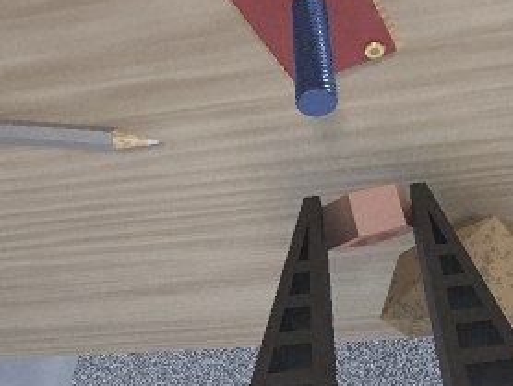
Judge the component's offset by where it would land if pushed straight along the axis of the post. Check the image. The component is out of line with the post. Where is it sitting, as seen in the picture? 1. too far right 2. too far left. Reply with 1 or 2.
1
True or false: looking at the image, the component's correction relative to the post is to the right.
False
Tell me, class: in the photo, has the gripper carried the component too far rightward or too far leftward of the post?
It has carried it too far rightward.
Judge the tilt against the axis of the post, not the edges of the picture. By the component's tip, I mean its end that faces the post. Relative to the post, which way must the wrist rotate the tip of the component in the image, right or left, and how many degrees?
Right, 9 degrees
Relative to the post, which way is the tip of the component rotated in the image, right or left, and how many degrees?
Left, 9 degrees
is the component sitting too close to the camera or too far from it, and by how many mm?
too close to the camera, 3.2 mm
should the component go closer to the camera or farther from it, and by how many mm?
farther from the camera, 3.2 mm
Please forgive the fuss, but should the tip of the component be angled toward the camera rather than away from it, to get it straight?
No
